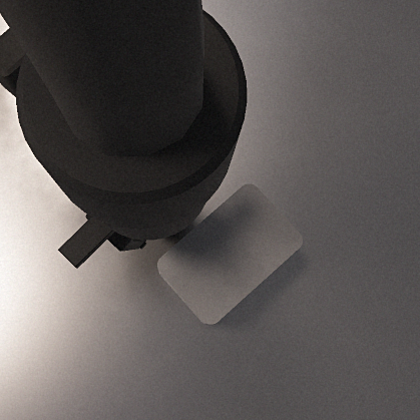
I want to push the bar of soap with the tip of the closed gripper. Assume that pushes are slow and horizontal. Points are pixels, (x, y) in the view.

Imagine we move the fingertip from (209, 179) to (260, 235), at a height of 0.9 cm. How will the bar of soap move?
It slides, and turns clockwise by about 40° (seen from above).
